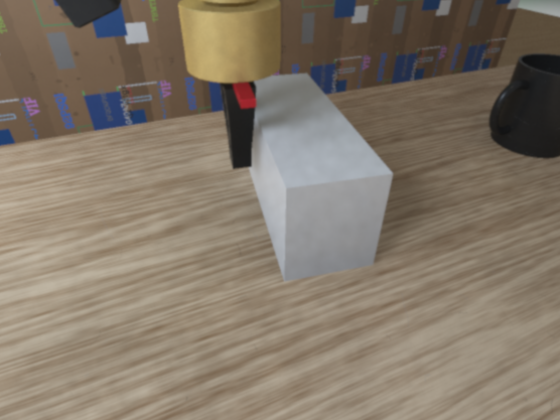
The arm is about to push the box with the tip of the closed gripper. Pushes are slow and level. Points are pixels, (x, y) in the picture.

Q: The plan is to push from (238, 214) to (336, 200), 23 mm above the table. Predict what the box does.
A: It slides, and turns counterclockwise by about 30° (seen from above).
